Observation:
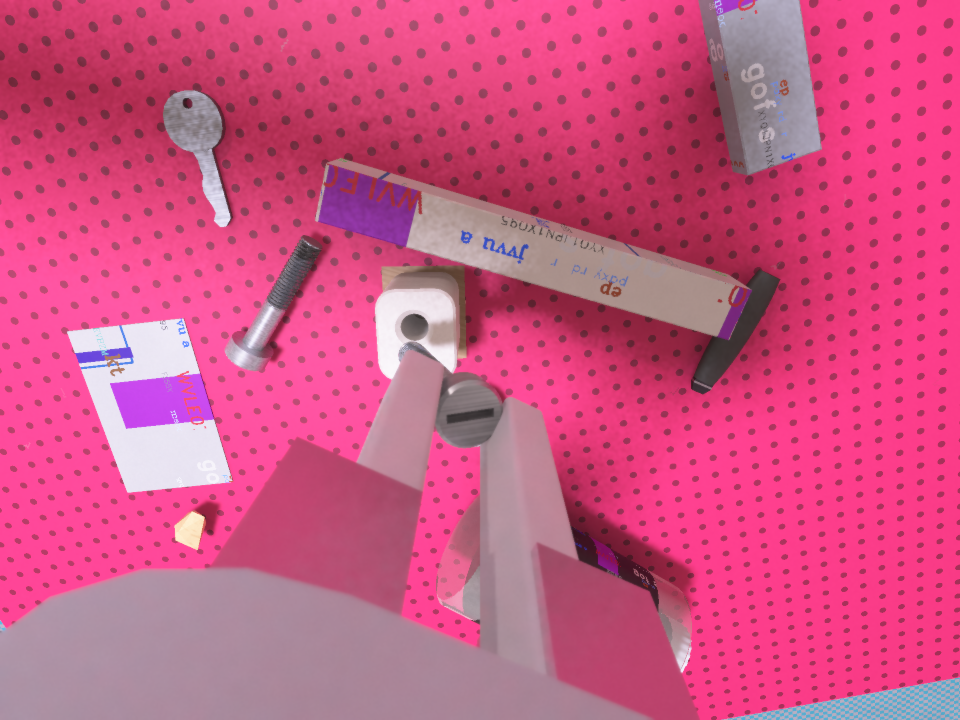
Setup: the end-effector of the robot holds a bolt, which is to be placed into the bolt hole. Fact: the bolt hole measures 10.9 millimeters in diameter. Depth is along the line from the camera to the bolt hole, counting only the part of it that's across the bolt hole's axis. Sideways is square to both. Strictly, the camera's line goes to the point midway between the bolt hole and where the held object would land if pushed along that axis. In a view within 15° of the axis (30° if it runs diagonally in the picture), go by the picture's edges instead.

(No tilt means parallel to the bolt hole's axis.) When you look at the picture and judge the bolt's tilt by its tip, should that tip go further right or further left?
The tip should go further right.
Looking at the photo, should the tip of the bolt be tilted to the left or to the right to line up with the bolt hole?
To the right.
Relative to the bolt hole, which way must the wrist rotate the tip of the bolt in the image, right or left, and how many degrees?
Right, 18 degrees
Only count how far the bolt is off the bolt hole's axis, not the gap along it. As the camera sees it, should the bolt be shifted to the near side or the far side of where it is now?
the near side
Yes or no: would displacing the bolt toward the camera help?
Yes
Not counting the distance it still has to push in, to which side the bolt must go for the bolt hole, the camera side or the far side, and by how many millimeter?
To the camera side, 3 mm.
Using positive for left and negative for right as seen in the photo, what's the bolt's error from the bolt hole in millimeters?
-2 mm
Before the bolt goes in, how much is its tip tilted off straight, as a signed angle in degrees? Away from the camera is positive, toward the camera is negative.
+9°
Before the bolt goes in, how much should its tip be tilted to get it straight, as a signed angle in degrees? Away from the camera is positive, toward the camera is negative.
-9°
